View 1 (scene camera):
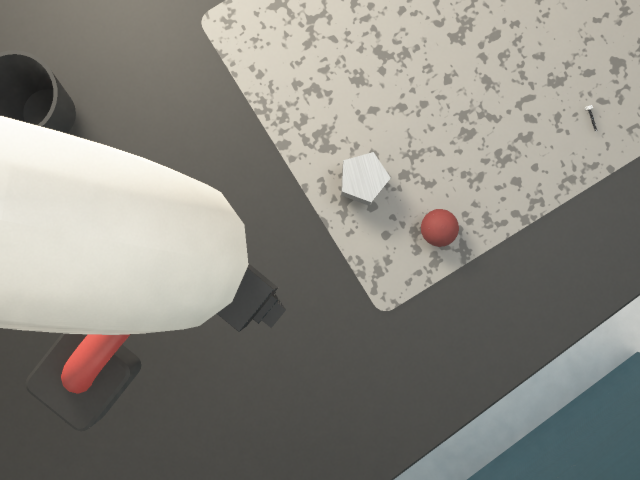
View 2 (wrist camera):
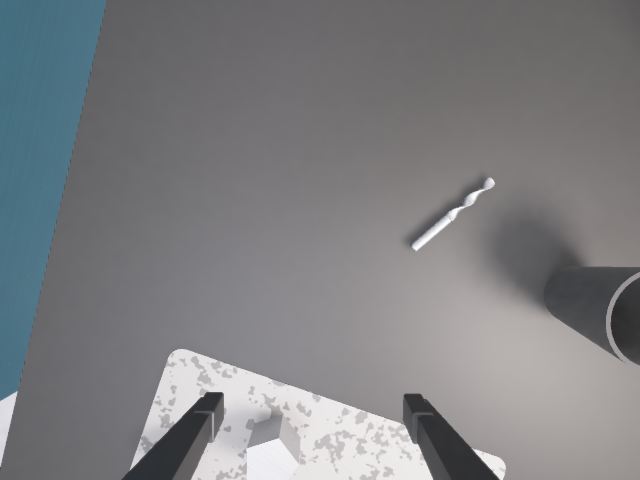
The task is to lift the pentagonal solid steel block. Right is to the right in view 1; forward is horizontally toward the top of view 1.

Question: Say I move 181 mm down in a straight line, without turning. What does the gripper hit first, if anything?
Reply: The table
